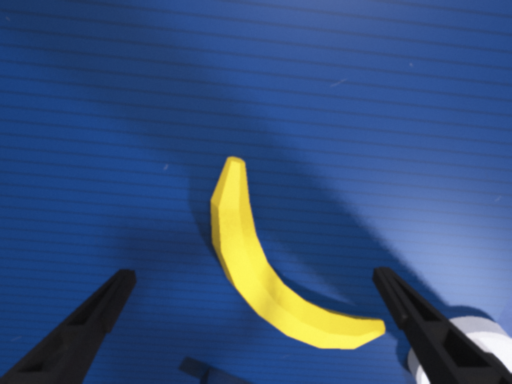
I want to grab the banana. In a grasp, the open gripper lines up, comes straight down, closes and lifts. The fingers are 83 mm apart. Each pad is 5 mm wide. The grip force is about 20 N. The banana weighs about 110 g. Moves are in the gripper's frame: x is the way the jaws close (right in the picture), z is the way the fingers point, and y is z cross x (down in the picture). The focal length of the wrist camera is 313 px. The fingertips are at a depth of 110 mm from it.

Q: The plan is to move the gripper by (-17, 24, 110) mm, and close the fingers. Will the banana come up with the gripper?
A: Yes

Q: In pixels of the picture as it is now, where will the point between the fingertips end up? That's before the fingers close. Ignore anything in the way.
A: (229, 203)

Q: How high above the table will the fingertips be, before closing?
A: 9 mm
